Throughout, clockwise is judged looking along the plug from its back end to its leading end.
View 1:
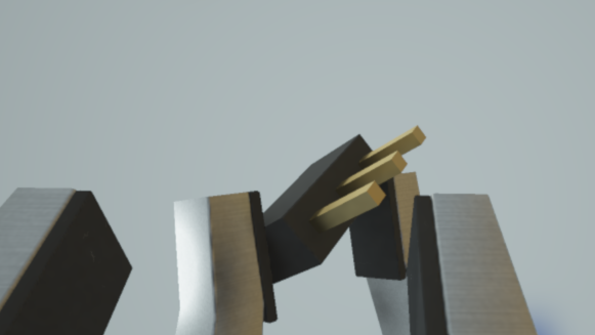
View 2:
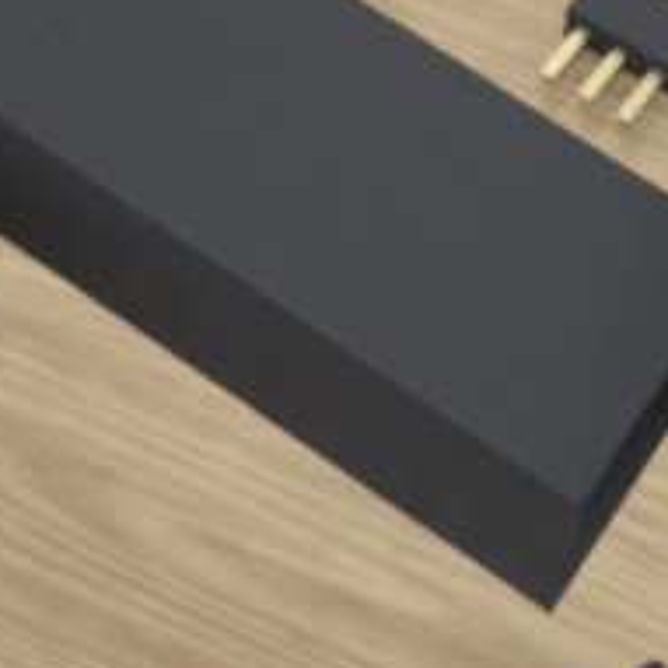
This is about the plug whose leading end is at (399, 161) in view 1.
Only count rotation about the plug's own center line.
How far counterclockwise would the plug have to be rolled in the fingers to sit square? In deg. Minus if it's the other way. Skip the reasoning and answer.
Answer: 31
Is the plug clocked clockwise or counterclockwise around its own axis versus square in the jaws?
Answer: Clockwise
